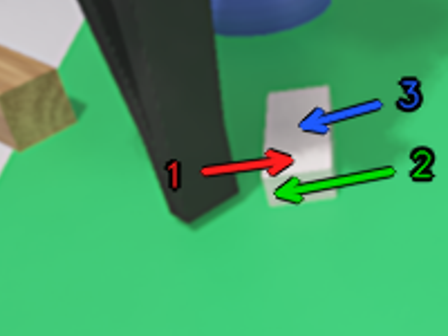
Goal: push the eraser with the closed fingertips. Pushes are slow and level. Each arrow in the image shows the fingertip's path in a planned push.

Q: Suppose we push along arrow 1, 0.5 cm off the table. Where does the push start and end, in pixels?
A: From (204, 171) to (288, 160)

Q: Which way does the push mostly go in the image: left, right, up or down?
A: right

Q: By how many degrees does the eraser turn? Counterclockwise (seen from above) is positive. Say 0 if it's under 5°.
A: 29
